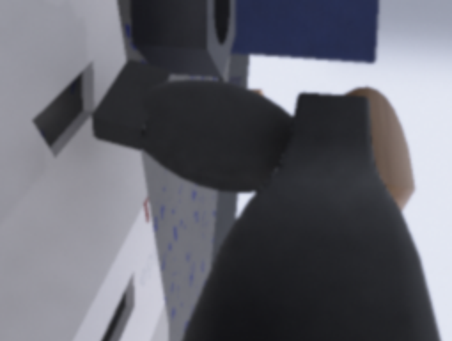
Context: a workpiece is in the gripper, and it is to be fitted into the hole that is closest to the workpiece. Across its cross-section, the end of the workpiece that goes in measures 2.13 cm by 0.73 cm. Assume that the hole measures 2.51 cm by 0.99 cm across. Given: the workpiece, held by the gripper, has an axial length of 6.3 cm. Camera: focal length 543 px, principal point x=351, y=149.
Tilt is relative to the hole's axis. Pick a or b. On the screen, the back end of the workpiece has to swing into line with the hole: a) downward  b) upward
b

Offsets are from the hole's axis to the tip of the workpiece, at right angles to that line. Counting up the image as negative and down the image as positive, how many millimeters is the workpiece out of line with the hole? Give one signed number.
-2.5 mm

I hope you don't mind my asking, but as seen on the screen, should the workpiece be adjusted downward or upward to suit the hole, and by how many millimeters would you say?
Downward, 2.5 mm

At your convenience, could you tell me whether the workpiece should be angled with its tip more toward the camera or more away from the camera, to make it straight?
Away

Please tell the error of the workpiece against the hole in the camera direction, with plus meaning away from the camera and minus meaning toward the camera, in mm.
+3.1 mm

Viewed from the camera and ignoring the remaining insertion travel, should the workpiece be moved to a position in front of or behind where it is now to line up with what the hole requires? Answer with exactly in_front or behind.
in_front
